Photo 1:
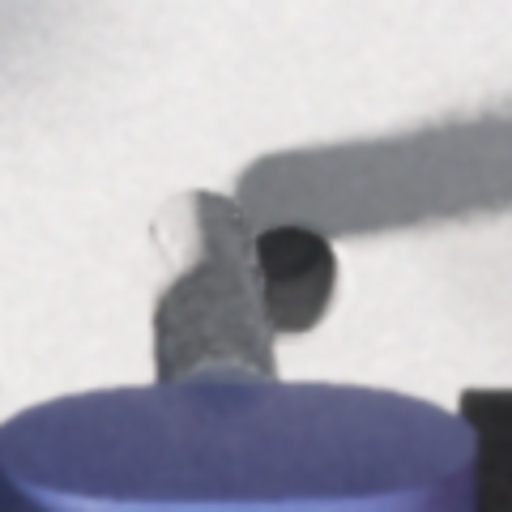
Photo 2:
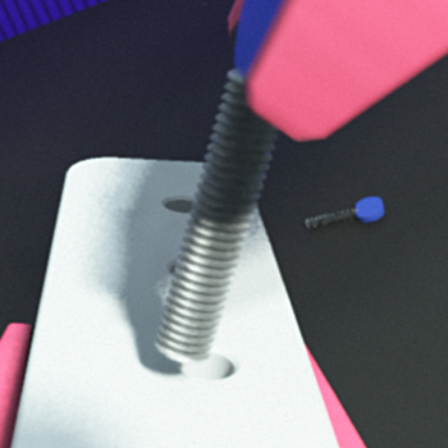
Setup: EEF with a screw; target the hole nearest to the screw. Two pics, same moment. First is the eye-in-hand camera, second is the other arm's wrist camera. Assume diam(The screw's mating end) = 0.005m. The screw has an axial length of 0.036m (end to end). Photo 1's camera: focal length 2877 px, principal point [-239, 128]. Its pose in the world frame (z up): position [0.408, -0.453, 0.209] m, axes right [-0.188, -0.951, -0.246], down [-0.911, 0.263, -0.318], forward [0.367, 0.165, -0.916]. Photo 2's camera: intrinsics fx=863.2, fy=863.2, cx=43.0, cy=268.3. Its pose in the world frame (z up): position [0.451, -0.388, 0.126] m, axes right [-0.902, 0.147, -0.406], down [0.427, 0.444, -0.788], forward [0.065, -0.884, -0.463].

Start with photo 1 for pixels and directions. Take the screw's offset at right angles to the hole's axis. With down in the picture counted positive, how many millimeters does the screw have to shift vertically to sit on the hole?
2.6 mm
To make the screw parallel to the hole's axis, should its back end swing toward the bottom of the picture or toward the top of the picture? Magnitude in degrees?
up, 8.9 deg
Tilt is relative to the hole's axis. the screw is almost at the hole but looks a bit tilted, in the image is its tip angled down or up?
its tip is angled up.
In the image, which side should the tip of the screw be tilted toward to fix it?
Right
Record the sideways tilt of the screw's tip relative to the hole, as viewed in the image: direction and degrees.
Left, 1.8°
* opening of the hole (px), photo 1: [288, 282]
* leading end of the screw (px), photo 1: [199, 237]
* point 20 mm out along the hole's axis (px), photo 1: [308, 360]
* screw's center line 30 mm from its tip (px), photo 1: [230, 483]
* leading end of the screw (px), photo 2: [182, 349]
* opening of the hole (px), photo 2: [206, 361]
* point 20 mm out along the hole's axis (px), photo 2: [231, 154]
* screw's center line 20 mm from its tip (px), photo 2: [246, 126]
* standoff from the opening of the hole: 3.7 mm
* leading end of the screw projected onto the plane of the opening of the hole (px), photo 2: [178, 384]
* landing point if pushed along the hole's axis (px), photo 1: [198, 226]
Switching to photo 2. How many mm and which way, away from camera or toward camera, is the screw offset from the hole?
4.4 mm toward the camera.
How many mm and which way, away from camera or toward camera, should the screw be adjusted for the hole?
4.4 mm away from the camera.
